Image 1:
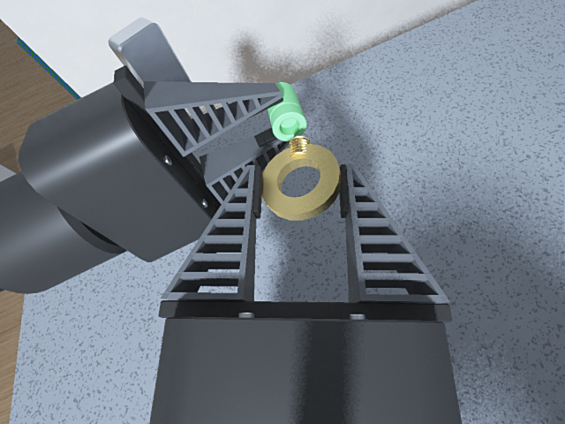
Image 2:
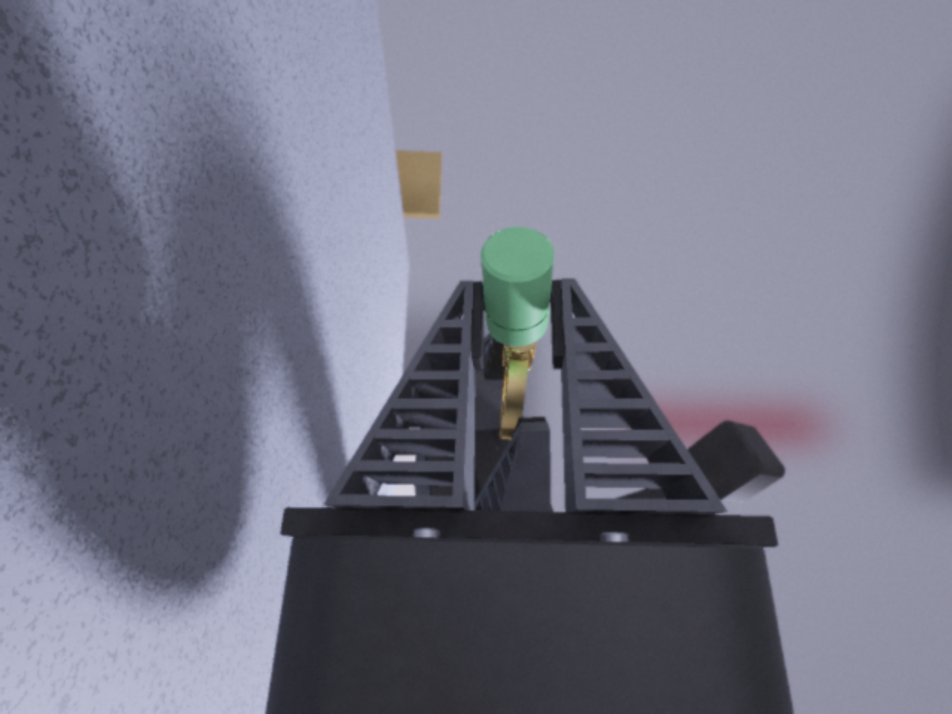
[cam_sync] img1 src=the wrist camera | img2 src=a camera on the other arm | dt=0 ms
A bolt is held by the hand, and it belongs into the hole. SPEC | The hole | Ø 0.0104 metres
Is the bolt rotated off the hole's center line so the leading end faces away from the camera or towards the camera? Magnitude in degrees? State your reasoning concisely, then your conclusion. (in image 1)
If it were straight, the bolt would be seen about 42° from end-on
It's seen about 49° from end-on
Its rear end leans 49 - 42 = 7° away from the camera, so its leading end points towards the camera
Answer: 7° towards
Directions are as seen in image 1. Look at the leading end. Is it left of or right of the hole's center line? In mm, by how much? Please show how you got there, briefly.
Leading end at (299, 142), hole at (289, 127)
Gap along the axis ≈ 14.3 mm
Pushed straight in, it lands at (293, 124)
Its miss has a component of 5.0 px right
Scale that way ≈ 1.99 px/mm
Offset = 5.0 / 1.99 = 2.5 mm
Answer: 2.5 mm right
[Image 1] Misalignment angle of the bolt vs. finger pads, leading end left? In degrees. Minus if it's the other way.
0
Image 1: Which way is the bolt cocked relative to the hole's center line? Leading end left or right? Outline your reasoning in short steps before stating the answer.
Leading end at (299, 142)
30 mm back along its center line: (300, 197)
If it were straight, that would be at (315, 189)
The difference has a component of 16.9 px left
At about 2.4 px/mm, that's 16.9 / 2.4 = 7.0 mm
Its rear end leans asin(7.0 / 30) = 13° that way, so its leading end points right
Answer: Right
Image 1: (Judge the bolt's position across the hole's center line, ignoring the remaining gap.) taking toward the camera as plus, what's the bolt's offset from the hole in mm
+1.4 mm
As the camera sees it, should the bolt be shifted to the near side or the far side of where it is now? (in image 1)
the far side
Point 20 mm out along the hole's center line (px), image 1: (298, 154)
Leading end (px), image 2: (520, 340)
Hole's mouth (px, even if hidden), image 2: (516, 321)
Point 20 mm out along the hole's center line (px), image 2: (516, 357)
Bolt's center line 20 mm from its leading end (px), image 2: (514, 382)
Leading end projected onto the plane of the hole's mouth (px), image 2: (521, 314)
